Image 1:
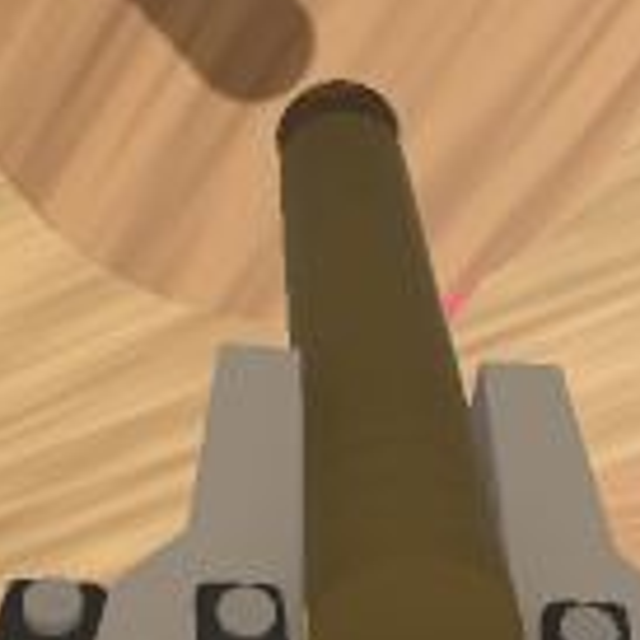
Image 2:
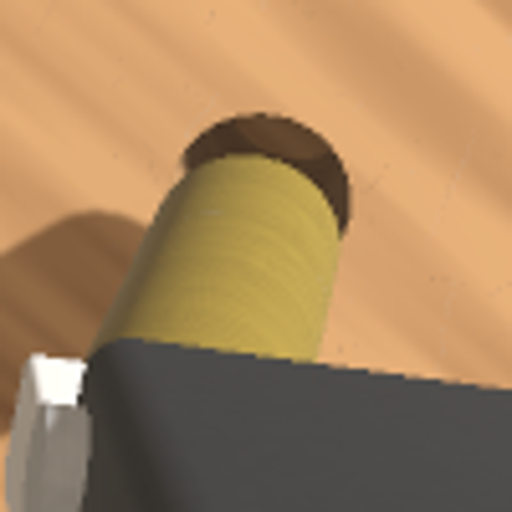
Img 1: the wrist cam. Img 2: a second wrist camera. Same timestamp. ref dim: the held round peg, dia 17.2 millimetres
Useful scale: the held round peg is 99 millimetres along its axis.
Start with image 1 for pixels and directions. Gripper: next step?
It's lined up and straight, so guide it straight in.

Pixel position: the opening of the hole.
[338, 139]

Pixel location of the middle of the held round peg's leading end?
[342, 172]

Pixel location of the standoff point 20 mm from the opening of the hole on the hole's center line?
[346, 194]

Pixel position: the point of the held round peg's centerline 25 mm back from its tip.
[354, 250]

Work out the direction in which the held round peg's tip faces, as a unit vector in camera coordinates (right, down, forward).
[-0.03, -0.45, 0.90]

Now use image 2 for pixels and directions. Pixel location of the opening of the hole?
[258, 203]

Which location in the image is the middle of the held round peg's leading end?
[244, 247]

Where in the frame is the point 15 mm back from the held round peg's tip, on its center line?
[222, 309]

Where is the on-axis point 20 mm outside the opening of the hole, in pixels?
[232, 277]

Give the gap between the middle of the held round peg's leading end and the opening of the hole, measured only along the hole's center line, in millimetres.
12.1

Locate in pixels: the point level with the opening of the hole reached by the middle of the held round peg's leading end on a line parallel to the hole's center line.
[259, 203]

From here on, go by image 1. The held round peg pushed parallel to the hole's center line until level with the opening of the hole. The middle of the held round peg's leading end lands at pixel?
[337, 140]
